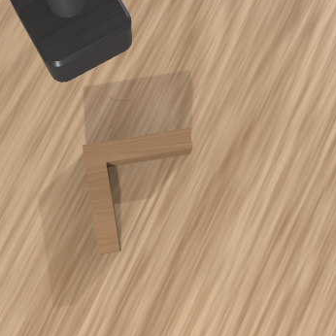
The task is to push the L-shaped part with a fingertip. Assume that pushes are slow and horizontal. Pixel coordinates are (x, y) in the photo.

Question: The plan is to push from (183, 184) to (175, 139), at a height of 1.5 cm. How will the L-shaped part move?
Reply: It slides, and turns counterclockwise by about 20° (seen from above).
